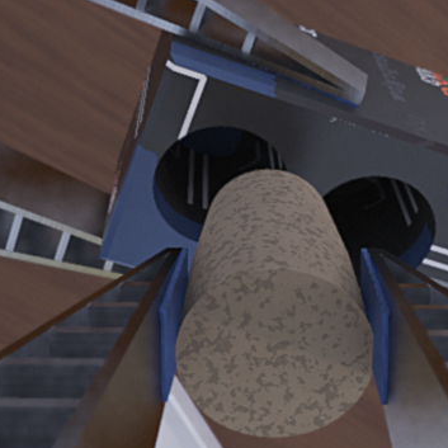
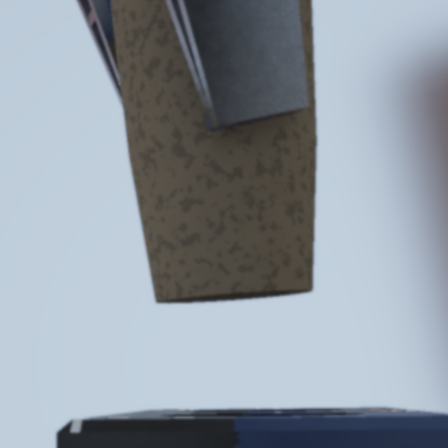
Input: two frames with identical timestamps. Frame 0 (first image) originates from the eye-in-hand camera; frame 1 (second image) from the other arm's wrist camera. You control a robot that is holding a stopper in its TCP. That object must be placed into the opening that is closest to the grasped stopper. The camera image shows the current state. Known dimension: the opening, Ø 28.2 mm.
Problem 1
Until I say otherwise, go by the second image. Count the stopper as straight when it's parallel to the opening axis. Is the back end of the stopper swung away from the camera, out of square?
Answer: No
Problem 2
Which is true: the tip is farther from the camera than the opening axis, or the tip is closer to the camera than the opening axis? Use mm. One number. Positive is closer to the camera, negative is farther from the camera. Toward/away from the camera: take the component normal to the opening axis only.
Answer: -7.8
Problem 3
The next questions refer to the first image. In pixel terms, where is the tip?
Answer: [267, 225]
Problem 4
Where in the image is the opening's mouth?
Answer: [221, 188]
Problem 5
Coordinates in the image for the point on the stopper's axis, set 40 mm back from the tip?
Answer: [274, 345]
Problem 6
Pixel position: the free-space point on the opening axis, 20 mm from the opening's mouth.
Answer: [222, 239]
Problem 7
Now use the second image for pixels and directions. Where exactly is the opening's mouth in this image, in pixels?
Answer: [262, 414]
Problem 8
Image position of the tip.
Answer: [234, 297]
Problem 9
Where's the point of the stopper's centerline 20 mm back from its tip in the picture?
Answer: [224, 160]
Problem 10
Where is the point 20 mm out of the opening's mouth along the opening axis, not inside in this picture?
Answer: [261, 269]
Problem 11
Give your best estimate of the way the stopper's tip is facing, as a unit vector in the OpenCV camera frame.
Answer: [0.08, 1.00, 0.03]
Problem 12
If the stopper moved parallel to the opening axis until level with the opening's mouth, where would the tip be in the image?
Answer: [235, 413]
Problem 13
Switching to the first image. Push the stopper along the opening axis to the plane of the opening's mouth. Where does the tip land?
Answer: [263, 182]
